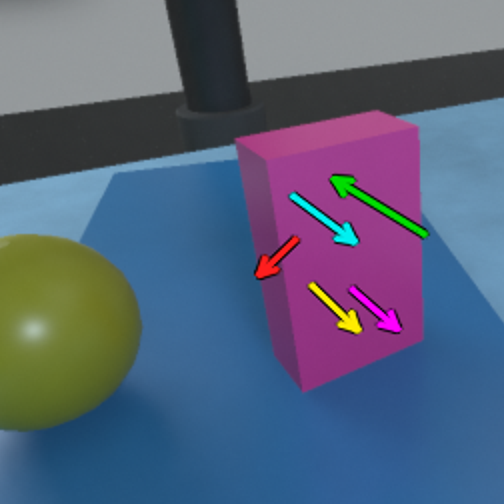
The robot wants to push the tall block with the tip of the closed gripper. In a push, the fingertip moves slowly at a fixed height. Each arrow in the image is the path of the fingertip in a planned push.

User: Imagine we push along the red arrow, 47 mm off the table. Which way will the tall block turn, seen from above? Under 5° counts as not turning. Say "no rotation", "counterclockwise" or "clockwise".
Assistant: counterclockwise
